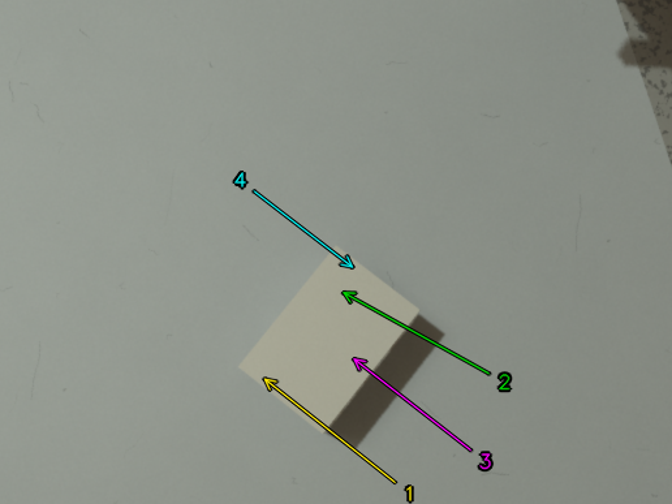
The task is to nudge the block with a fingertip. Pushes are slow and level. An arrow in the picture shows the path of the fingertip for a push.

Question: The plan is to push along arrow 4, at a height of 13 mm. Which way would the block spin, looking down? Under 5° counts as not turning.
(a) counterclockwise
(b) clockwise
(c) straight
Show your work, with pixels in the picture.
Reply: The push goes from (254, 191) to (352, 266).
In the picture, it goes mostly right.
The center of mass is at (330, 342).
The push's line passes above the center of mass.
Pushing right, above the center of mass, turns it clockwise.
Answer: b
